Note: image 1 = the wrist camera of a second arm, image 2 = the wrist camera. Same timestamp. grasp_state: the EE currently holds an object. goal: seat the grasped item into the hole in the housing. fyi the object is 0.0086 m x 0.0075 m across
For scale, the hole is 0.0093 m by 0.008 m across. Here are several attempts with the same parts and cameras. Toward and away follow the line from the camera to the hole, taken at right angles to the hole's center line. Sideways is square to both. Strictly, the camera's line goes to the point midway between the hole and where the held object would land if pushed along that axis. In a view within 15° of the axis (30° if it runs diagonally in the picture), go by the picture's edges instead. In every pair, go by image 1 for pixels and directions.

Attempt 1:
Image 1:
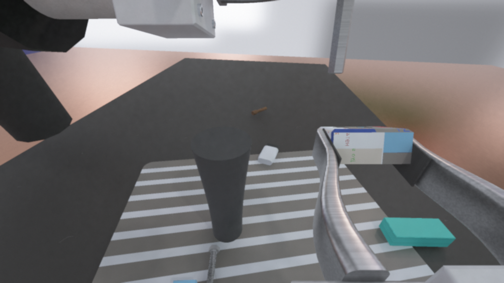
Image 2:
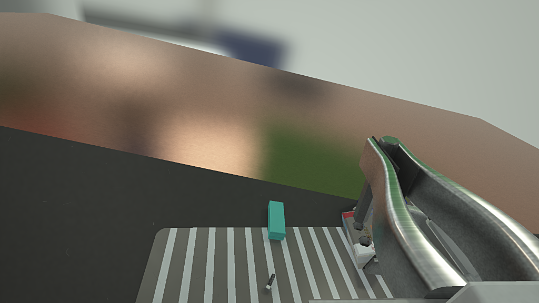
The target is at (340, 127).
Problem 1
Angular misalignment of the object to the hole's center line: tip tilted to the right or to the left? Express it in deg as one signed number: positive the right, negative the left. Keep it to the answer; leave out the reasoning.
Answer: -5
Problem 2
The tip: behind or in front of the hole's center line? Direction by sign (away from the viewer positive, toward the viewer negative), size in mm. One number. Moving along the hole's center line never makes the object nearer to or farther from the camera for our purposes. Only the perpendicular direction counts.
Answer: 3
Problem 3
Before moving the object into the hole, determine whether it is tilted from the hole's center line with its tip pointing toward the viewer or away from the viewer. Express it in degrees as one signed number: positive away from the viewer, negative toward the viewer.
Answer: 13
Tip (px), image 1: (335, 73)
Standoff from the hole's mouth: 30 mm

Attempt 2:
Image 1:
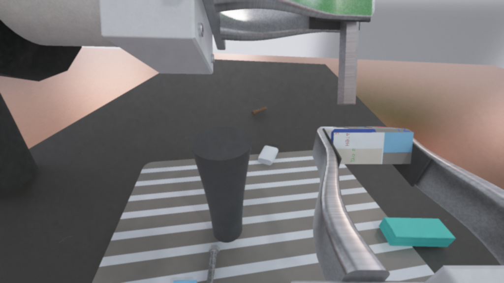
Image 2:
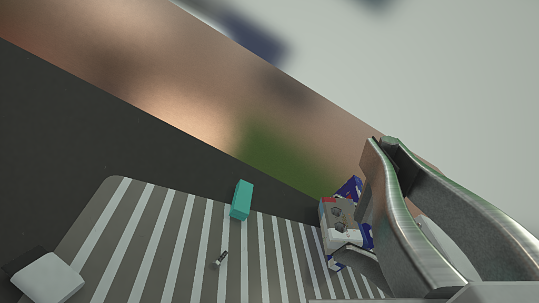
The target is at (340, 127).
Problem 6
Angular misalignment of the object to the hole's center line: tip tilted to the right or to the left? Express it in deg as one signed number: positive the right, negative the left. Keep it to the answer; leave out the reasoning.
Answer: 1
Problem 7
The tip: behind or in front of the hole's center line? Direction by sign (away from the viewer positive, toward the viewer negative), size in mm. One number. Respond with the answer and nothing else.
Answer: -9
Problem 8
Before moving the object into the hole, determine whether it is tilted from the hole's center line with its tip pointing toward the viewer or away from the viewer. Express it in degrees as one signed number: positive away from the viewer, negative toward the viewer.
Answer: -2
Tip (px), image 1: (346, 105)
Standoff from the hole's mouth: 12 mm

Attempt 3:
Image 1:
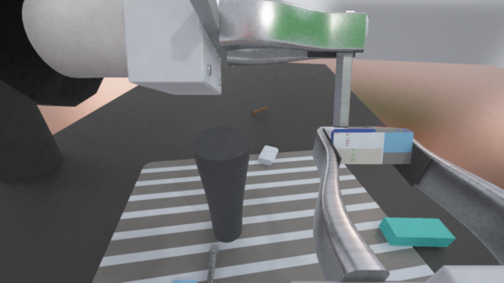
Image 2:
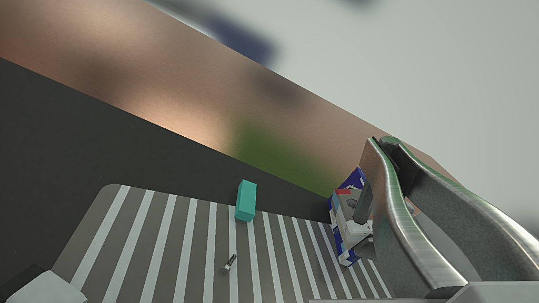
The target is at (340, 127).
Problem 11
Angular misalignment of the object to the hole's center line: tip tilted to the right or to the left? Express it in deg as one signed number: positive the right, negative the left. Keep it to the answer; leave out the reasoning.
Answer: 0
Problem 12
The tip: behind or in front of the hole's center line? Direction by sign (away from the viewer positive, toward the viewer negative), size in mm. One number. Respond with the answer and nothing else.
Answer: 0
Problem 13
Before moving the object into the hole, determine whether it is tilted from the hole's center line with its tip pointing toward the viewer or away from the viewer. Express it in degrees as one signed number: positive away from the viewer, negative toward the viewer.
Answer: 0
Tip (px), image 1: (340, 127)
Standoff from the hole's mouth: 0 mm

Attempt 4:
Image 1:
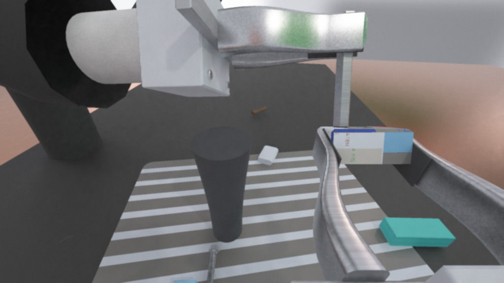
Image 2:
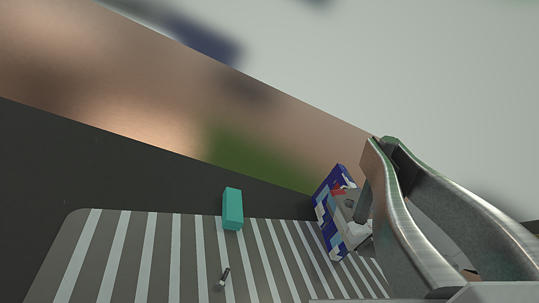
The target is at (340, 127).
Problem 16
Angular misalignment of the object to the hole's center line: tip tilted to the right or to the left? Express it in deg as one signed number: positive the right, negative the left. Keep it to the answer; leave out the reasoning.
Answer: 0
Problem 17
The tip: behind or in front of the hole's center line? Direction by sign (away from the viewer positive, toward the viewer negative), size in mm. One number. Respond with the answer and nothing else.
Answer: 0
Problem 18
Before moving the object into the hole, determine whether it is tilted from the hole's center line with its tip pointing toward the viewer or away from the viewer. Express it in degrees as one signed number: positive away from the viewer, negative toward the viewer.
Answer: 0
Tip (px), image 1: (340, 127)
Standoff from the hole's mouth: 0 mm

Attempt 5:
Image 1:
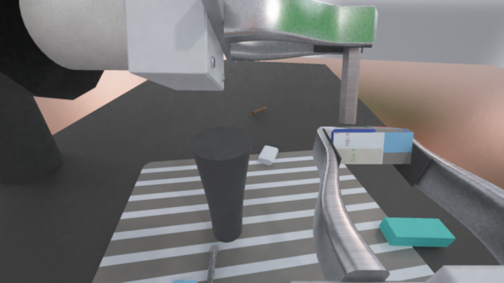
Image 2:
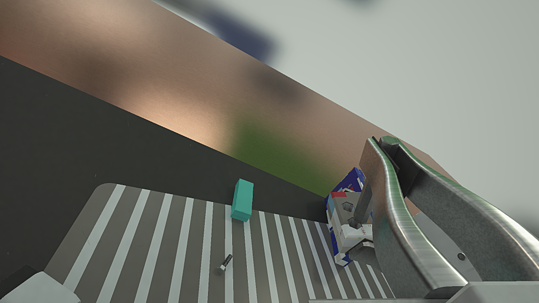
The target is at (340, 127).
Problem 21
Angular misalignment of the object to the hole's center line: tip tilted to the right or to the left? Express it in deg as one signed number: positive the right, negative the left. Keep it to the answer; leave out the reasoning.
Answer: -1
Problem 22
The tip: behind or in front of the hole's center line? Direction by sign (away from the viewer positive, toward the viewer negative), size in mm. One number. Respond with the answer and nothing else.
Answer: -2
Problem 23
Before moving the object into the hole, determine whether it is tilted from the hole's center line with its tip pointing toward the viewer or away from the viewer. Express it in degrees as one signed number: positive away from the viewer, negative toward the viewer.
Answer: -1
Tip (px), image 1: (347, 124)
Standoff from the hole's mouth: 2 mm
